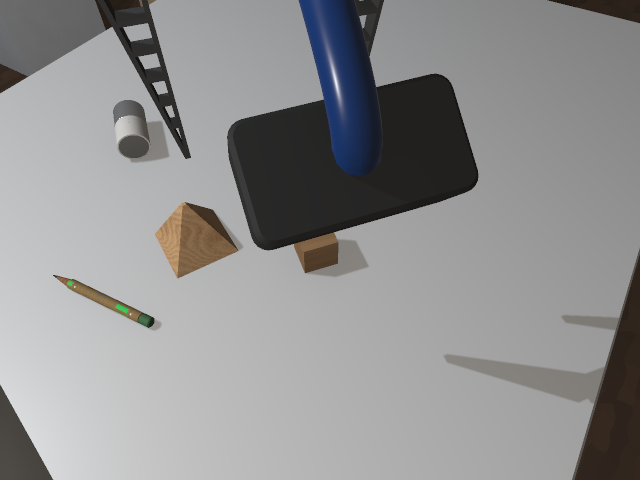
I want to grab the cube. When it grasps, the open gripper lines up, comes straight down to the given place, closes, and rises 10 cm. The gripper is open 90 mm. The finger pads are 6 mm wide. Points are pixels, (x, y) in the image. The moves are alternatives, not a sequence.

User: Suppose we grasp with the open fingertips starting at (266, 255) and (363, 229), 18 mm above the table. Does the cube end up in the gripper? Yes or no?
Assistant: Yes

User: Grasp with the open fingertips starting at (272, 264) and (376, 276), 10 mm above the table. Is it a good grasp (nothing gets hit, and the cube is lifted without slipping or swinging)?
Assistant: No

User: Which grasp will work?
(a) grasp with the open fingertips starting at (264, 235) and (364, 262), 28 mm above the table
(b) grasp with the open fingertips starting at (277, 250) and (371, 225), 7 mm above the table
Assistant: (b)

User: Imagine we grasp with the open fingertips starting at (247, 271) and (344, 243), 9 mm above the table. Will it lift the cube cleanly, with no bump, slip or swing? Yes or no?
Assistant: Yes

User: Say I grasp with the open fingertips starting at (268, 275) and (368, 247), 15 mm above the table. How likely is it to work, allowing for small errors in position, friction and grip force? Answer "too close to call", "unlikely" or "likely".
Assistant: too close to call

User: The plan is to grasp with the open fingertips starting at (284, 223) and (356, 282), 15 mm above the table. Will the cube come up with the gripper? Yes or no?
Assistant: Yes
